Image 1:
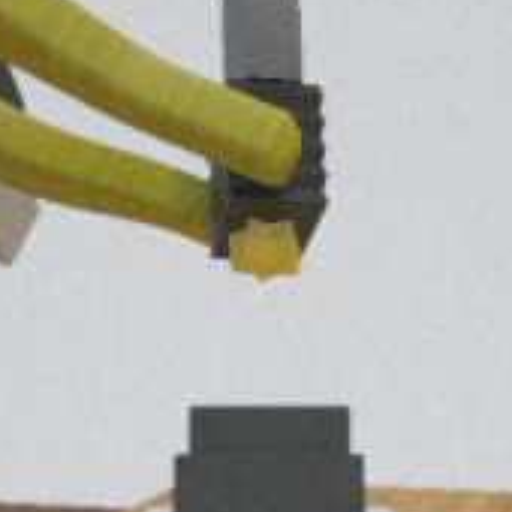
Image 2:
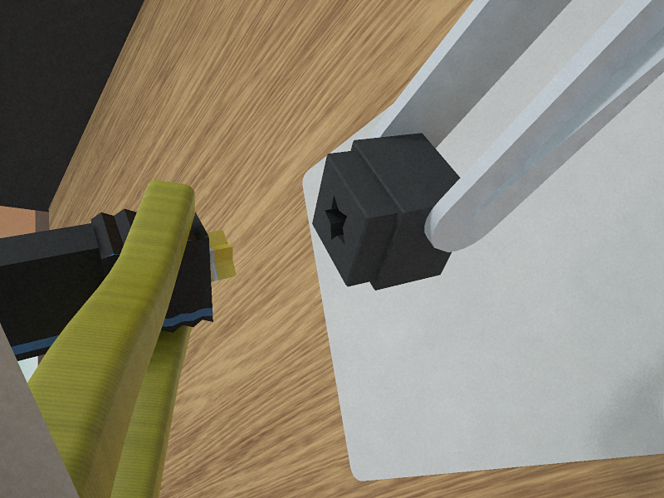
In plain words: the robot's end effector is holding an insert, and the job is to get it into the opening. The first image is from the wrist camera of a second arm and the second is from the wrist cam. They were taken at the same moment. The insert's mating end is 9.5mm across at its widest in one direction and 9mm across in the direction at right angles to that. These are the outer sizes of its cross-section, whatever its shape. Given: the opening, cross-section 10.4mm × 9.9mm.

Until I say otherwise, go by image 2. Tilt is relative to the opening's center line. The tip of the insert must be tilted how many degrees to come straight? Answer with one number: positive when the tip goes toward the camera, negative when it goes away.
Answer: +2°

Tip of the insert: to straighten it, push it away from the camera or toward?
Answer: Toward

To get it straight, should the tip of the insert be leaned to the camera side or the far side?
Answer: Lean it 2° to the camera side.

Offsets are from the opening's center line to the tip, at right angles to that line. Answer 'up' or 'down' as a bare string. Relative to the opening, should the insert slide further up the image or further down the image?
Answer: up

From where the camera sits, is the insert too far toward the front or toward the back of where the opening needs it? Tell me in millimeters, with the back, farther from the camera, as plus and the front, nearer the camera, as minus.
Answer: +2.0 mm

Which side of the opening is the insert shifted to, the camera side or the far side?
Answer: The far side, 2.0 mm.

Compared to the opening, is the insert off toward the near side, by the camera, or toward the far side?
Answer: Toward the far side, 2.0 mm.
